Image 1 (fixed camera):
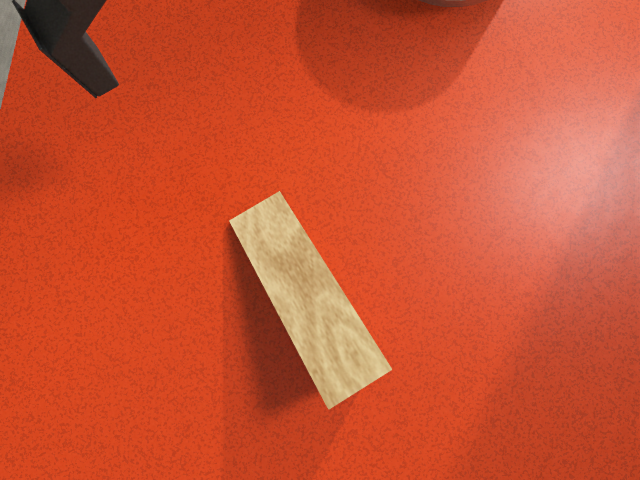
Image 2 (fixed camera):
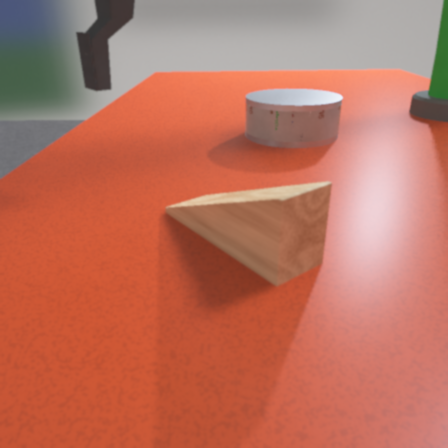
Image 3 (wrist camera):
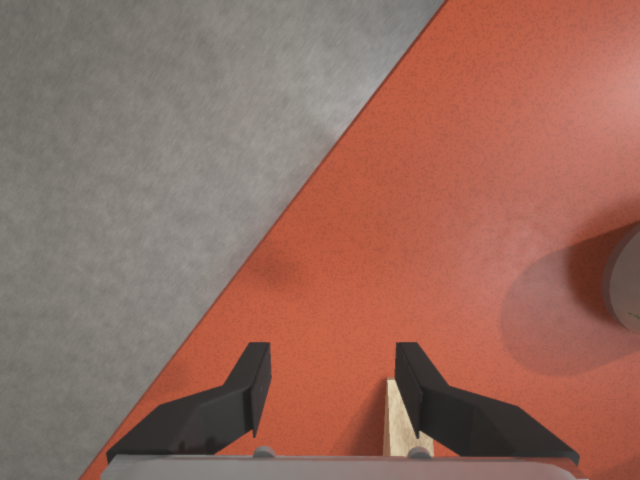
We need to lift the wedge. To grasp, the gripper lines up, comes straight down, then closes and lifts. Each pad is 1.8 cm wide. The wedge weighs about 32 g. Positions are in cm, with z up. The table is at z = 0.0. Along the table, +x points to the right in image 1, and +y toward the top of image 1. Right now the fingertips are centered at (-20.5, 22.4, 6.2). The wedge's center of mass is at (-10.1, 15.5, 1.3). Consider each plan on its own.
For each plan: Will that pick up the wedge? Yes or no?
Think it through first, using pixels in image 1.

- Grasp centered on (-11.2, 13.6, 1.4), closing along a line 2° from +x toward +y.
Open fingertips: (228, 358) and (353, 354)
Their height above the table: 1.4 cm
Way in: a finger hits the wedge at (359, 383).
Answer: No

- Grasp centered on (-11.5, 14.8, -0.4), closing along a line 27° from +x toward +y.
Open fingertips: (237, 351) and (339, 299)
Their height above the table: -0.4 cm
Way in: a finger hits the wedge at (359, 316).
Answer: No

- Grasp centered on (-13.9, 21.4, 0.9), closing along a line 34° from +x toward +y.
Open fingertips: (187, 214) and (284, 152)
Their height above the table: 0.9 cm
Way in: clear.
Between the pads: nothing. They close 1.8 cm to the side of it.
Answer: No
